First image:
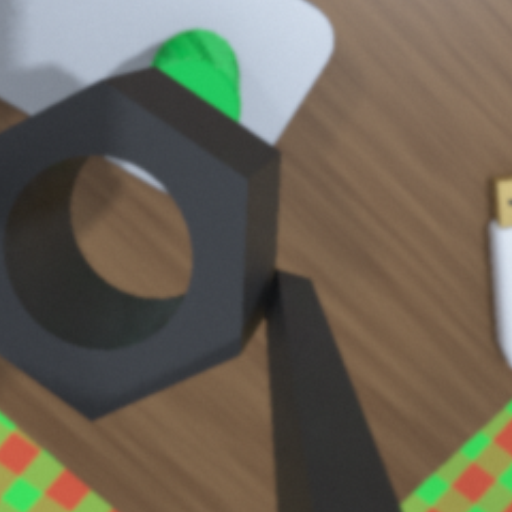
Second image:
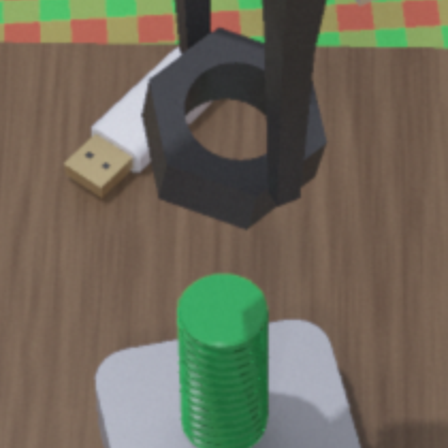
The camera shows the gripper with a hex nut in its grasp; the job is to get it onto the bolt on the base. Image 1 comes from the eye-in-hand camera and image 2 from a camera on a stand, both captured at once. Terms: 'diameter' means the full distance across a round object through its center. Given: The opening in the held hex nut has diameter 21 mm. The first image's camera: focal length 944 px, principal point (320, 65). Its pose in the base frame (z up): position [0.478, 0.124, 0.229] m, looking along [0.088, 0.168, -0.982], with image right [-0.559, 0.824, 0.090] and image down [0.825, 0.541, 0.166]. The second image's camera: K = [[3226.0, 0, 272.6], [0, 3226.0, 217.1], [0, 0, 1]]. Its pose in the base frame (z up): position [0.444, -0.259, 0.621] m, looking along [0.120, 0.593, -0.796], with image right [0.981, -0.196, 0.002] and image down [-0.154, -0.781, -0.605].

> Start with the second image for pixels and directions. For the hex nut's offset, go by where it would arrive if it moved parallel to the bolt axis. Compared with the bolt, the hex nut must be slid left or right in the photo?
Left

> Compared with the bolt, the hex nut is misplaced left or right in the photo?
Right

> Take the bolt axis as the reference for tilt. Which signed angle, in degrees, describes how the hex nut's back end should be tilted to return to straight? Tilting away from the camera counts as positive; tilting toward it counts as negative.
+14°

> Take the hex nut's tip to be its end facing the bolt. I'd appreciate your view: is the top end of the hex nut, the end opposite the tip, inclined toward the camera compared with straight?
Yes

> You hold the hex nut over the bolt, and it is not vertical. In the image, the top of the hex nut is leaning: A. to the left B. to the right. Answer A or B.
B

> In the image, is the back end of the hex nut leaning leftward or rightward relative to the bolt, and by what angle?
Rightward, 7°

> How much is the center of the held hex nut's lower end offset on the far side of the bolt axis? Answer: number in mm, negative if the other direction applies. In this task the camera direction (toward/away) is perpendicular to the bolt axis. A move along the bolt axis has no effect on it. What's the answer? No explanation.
-1

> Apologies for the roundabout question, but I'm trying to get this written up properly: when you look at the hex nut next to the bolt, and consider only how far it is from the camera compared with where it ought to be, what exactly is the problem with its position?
It's too close to the camera
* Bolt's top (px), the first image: (187, 111)
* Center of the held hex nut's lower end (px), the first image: (151, 214)
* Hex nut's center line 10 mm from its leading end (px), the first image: (120, 236)
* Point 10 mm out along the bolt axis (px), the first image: (184, 124)
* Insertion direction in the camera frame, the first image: [-0.09, -0.17, 0.98]
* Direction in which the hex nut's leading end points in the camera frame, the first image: [0.17, -0.08, 0.98]
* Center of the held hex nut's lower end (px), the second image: (227, 146)
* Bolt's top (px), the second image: (222, 308)
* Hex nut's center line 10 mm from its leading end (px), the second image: (233, 125)
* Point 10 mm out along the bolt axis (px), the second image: (222, 280)
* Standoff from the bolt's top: 57 mm
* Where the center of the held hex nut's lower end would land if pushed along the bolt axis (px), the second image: (230, 311)
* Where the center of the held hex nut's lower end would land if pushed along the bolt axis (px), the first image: (177, 114)

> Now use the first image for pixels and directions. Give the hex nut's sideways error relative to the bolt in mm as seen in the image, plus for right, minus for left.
-2 mm

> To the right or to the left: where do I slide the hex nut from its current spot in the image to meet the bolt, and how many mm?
To the right, 2 mm
